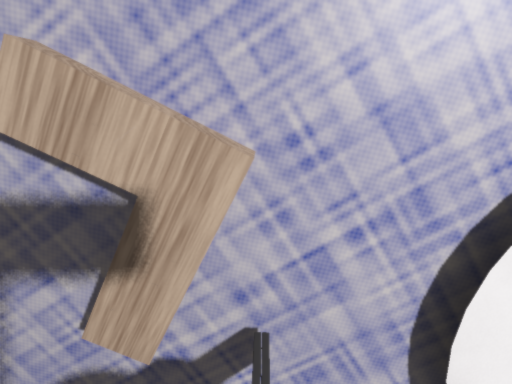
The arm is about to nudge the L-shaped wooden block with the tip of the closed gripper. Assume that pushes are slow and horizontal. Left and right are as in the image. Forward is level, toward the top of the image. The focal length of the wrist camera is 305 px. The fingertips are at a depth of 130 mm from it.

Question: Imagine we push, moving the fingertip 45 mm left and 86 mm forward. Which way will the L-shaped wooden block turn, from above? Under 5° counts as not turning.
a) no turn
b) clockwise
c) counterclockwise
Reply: c
